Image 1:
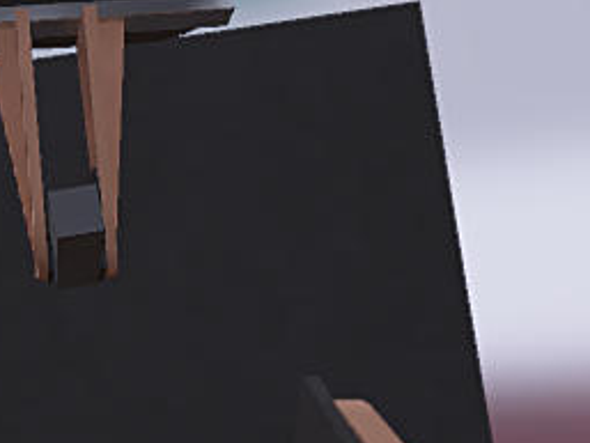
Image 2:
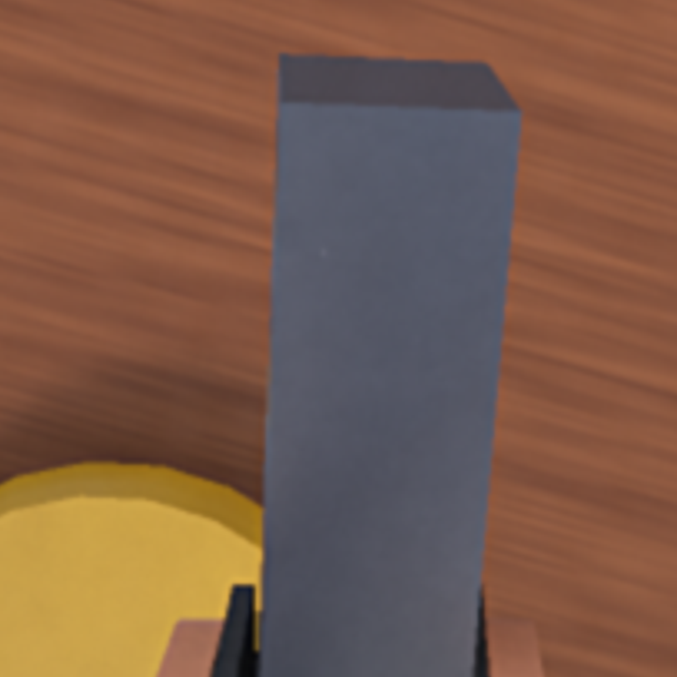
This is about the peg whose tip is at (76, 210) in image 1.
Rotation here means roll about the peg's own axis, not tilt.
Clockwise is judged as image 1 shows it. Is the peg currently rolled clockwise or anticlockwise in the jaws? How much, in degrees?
6° anticlockwise
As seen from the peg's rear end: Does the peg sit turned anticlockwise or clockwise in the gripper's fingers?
Clockwise
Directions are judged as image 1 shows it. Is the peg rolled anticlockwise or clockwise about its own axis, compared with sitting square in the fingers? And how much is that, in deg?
6° anticlockwise
